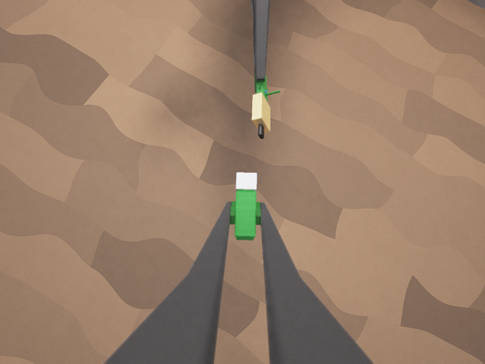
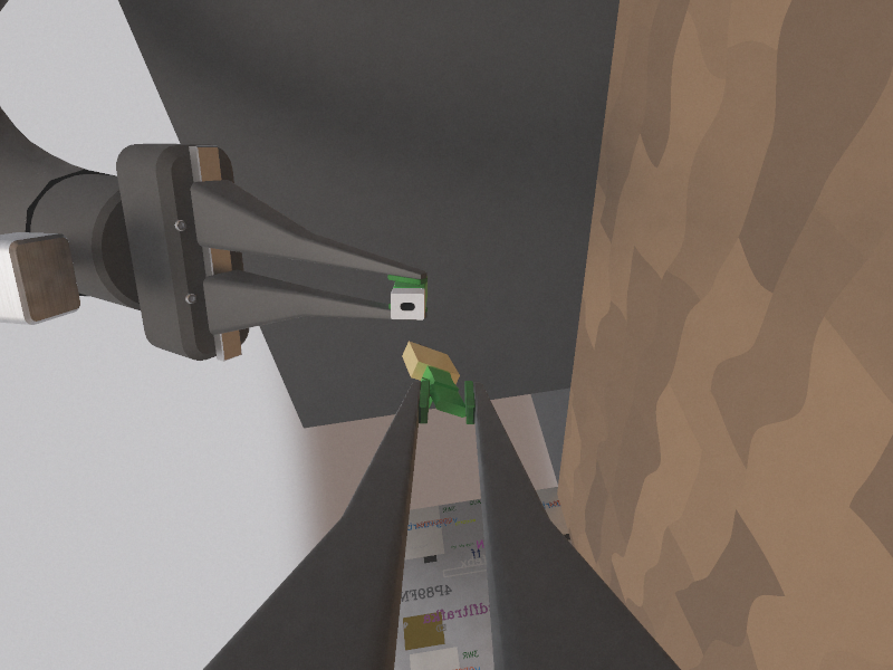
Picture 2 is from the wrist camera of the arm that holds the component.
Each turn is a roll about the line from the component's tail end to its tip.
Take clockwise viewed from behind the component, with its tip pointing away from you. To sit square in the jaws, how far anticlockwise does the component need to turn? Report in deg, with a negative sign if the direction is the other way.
+24
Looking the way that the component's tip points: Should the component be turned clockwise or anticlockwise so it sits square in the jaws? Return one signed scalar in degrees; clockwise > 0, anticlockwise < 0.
-24
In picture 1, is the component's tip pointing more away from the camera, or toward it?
Toward
